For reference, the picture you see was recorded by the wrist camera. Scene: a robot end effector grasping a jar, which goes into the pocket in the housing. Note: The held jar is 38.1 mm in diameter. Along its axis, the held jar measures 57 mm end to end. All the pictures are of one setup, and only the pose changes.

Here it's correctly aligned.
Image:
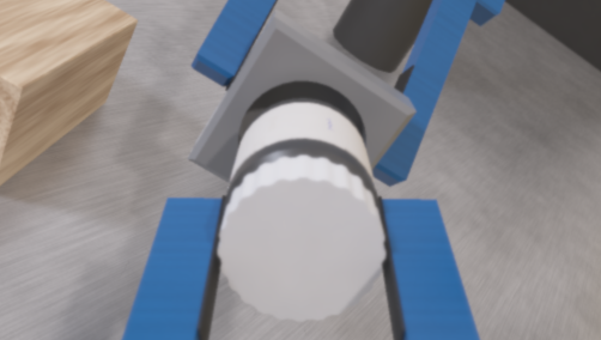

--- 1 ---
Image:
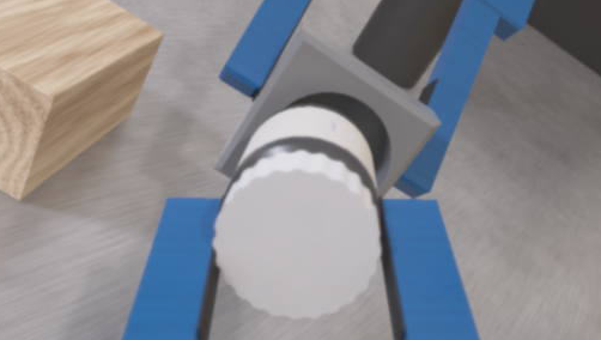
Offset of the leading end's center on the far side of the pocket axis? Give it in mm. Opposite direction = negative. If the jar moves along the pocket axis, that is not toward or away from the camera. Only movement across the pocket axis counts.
-1.3
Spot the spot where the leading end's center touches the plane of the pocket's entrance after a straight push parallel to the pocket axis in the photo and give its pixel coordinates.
[309, 150]

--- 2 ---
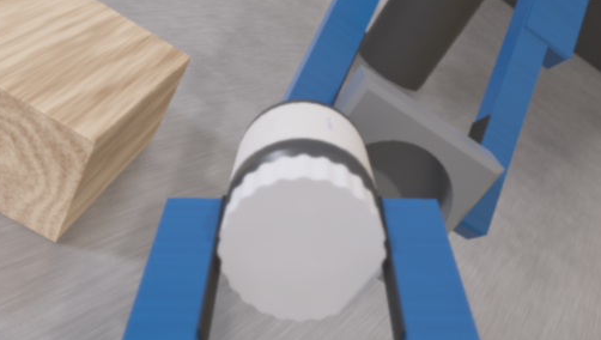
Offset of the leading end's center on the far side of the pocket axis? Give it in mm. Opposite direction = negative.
-19.6
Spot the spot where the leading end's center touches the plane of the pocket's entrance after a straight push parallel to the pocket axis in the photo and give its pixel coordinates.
[301, 157]

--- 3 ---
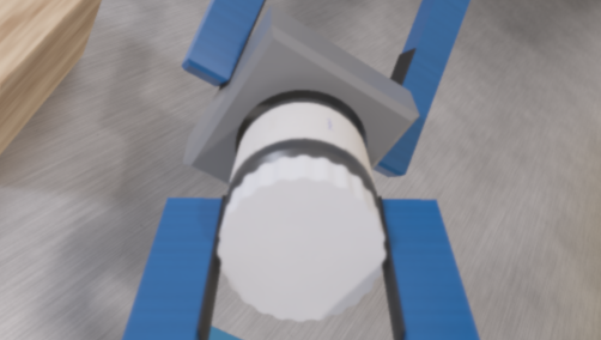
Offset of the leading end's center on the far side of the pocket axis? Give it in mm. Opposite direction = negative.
-0.9
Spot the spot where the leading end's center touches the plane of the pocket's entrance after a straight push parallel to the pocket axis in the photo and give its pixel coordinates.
[301, 147]
